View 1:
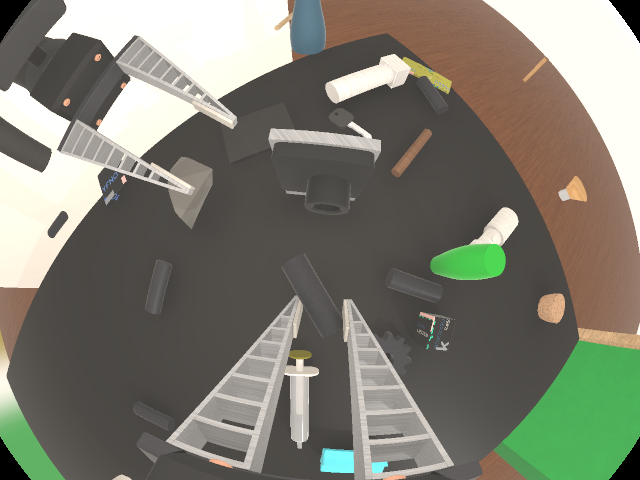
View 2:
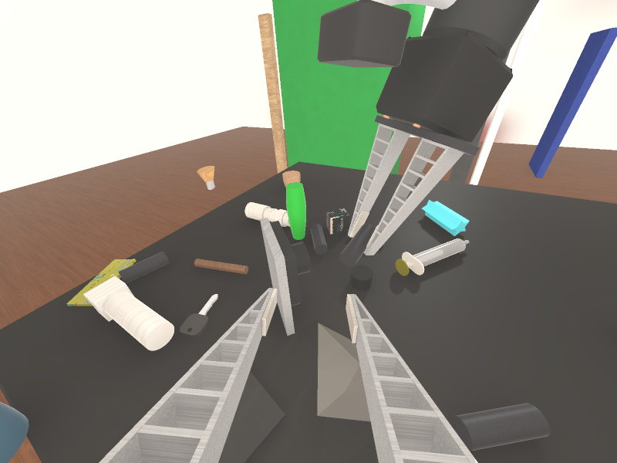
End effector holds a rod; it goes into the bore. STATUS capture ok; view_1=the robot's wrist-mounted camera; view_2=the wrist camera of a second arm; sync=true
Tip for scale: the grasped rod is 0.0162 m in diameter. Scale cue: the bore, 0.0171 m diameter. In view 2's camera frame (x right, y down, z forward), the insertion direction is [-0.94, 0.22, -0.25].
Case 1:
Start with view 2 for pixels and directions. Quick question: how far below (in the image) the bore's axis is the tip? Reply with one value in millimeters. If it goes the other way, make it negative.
13
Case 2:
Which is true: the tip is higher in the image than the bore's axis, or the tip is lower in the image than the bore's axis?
Lower
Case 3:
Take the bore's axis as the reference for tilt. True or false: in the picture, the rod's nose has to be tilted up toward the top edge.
True
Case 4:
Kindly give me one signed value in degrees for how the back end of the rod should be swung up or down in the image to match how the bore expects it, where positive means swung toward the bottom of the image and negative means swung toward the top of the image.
+28°
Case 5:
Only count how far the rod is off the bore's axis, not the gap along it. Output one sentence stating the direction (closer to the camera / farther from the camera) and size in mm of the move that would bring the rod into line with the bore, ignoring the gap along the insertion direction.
Move it 11 mm farther from the camera.
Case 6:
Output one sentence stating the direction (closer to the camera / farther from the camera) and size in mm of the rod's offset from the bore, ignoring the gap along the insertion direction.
The rod is 11 mm closer to the camera.
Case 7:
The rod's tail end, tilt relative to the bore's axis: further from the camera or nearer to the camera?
Further
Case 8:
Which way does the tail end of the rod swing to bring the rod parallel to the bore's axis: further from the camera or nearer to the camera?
Nearer
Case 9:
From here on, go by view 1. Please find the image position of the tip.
(293, 260)
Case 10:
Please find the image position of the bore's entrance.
(326, 209)
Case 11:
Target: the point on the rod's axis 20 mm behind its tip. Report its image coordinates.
(309, 289)
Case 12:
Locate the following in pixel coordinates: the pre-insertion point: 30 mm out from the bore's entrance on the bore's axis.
(321, 257)
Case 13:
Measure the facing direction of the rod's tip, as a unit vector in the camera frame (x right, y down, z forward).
[-0.50, -0.84, 0.20]
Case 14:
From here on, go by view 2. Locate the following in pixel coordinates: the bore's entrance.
(305, 256)
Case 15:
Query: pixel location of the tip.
(347, 260)
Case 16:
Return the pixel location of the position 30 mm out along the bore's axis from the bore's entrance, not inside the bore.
(335, 248)
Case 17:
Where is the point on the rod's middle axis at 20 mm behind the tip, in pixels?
(356, 246)
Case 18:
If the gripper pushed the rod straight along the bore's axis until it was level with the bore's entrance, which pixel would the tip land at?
(312, 270)
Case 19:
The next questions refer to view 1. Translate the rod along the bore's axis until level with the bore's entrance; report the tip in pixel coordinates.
(299, 207)
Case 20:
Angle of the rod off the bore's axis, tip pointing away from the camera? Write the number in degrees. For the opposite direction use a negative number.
8
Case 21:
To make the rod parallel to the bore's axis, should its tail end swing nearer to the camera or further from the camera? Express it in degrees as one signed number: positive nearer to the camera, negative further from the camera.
-8
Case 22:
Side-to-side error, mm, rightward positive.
-17 mm
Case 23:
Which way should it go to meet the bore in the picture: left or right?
Right
